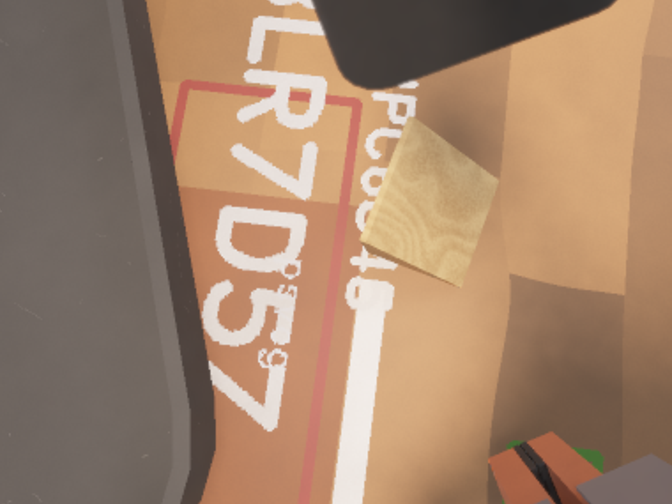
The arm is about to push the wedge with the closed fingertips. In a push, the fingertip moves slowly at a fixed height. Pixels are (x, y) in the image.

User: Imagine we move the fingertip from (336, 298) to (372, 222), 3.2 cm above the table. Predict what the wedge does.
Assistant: It slides, and turns clockwise by about 20° (seen from above).
